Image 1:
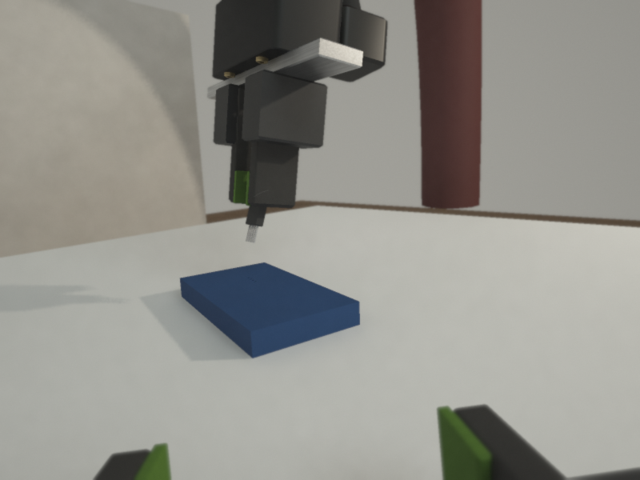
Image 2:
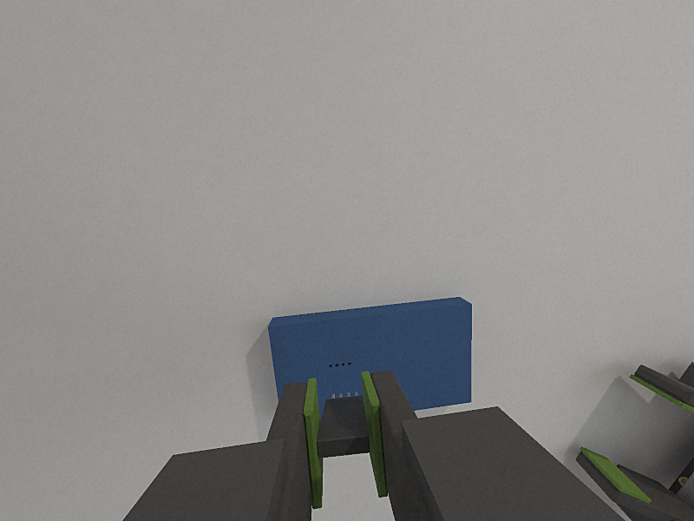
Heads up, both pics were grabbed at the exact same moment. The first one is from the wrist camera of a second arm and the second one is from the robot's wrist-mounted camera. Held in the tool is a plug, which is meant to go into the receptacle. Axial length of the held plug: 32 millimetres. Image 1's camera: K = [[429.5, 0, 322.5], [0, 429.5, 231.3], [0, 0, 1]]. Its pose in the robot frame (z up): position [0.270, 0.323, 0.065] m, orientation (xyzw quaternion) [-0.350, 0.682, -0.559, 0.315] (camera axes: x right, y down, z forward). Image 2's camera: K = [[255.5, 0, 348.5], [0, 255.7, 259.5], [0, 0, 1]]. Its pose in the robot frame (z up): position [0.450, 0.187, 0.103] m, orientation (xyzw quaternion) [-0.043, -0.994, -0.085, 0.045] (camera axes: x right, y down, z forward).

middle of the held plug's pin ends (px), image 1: [250, 242]
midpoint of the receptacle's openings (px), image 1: [251, 279]
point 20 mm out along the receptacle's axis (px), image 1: [248, 237]
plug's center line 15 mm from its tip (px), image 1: [257, 210]
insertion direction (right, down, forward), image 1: [0.04, 0.98, 0.18]
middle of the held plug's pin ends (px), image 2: [345, 394]
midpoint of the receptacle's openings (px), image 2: [339, 365]
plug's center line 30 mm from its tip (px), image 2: [343, 442]
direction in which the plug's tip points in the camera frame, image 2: [0.00, 0.17, 0.99]
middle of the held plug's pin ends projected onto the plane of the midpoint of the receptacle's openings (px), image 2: [341, 364]
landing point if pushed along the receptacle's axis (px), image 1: [252, 279]
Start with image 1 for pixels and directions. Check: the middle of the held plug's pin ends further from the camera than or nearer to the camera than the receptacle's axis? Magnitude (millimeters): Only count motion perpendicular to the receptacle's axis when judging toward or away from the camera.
0 mm
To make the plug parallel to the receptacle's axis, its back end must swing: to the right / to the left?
left
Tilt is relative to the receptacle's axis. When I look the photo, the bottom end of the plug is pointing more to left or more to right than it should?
left
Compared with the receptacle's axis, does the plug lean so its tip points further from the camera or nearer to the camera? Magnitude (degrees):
nearer, 11°
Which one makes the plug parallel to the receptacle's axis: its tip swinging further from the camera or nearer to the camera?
further
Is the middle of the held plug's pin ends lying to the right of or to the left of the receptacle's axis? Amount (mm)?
right, 1 mm
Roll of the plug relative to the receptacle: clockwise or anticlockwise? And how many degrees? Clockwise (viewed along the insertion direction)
0°
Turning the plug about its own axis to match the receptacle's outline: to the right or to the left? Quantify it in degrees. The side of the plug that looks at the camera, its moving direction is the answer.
0°
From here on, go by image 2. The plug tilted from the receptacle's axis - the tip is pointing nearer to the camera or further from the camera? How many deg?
further, 19°
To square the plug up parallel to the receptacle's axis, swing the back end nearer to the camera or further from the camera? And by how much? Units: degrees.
further, 19°
